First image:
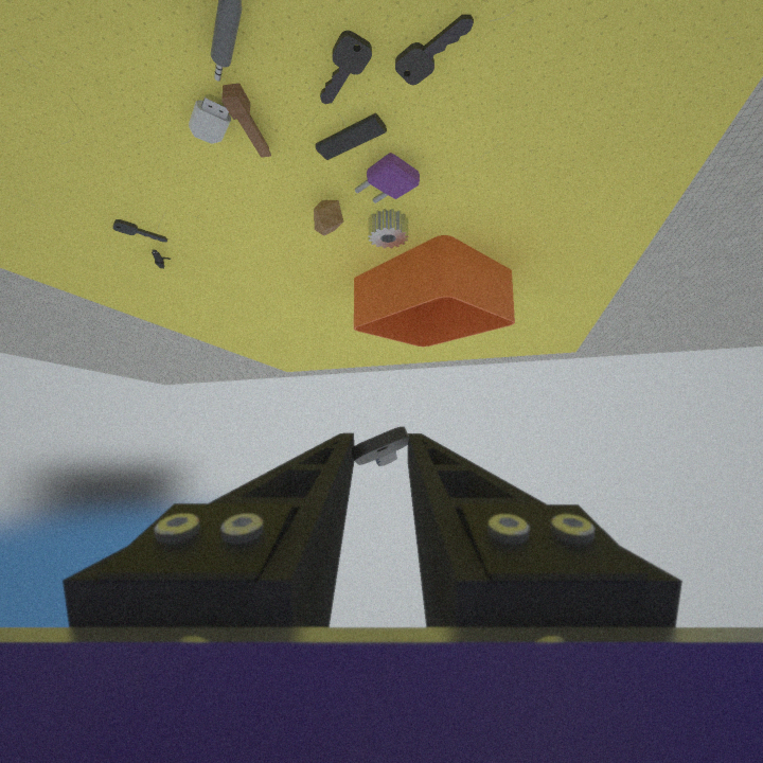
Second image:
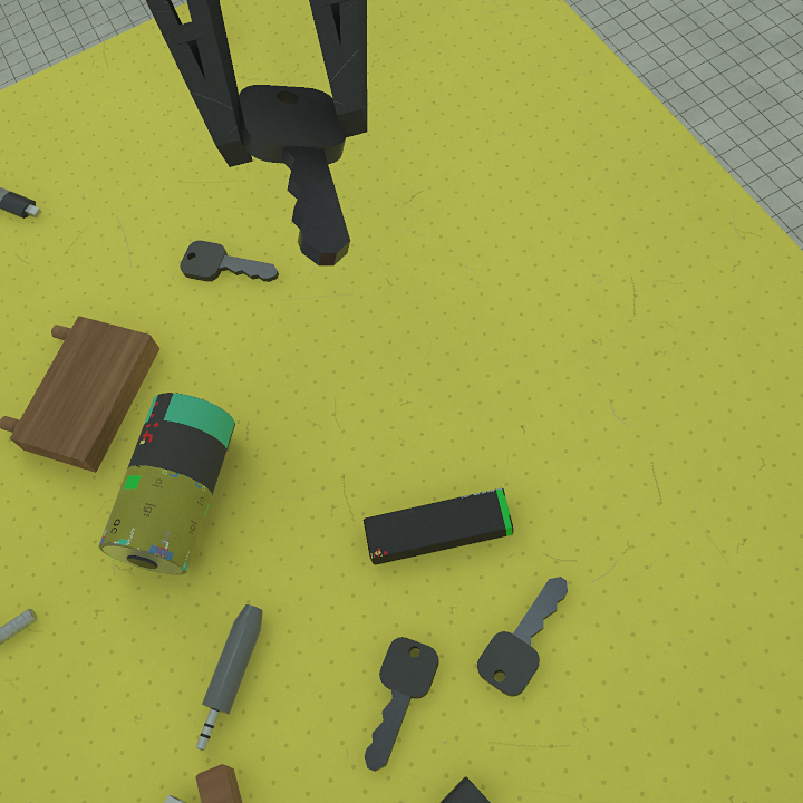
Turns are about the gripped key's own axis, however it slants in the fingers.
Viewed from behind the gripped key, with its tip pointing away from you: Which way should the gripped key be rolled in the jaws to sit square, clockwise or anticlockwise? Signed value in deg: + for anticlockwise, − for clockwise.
-23
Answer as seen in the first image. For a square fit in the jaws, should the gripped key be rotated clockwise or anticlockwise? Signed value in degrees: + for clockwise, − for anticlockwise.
23
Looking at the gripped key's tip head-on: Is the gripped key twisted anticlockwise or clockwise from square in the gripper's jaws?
Clockwise
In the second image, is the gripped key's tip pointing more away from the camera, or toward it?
Toward
